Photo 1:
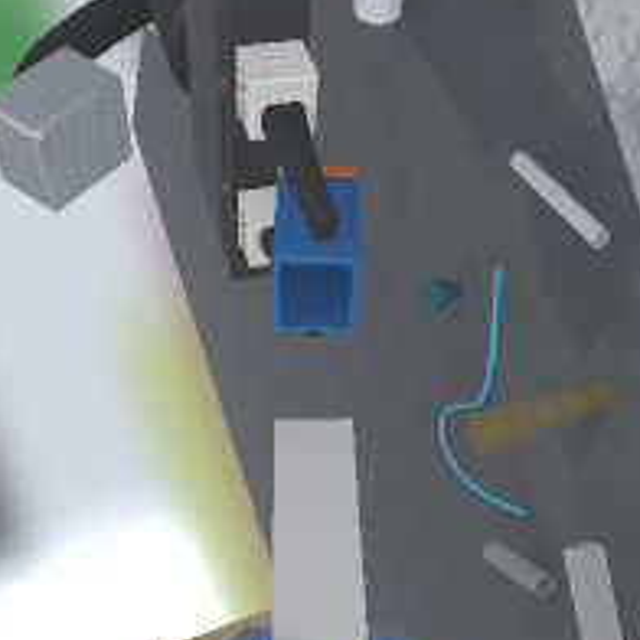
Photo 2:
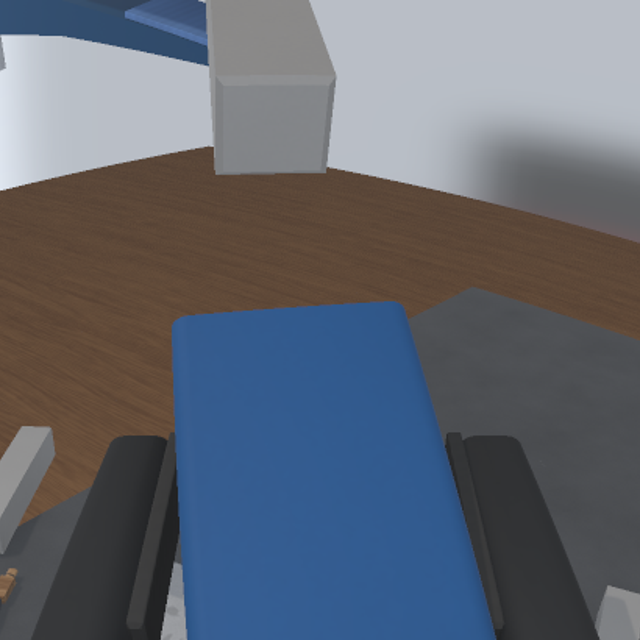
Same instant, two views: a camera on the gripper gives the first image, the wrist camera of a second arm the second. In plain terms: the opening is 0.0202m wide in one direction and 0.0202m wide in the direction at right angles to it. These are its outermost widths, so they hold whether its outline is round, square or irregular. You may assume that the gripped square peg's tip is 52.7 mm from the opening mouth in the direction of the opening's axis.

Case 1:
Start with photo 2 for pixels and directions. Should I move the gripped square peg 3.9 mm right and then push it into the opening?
No. That move goes the wrong way. Twist the gripped square peg 2° clockwise, as seen from its tail end. Move the gripped square peg 3.9 mm left. Then push it straight in.
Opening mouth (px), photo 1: [315, 296]
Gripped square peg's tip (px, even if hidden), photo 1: [313, 443]
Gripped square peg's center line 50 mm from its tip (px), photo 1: [318, 614]
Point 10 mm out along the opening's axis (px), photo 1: [315, 319]
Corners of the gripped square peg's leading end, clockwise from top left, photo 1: [279, 420], [347, 418], [345, 465], [281, 466]
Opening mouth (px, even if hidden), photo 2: [287, 381]
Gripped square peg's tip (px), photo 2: [274, 129]
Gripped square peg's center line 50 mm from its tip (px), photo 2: [253, 16]
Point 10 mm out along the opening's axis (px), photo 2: [278, 318]
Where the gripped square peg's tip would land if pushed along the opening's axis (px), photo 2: [321, 377]
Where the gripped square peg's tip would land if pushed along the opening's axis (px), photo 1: [314, 308]
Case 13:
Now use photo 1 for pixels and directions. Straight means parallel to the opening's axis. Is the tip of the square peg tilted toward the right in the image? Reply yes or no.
no
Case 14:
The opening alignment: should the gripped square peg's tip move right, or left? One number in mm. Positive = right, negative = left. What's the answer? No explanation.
0.4
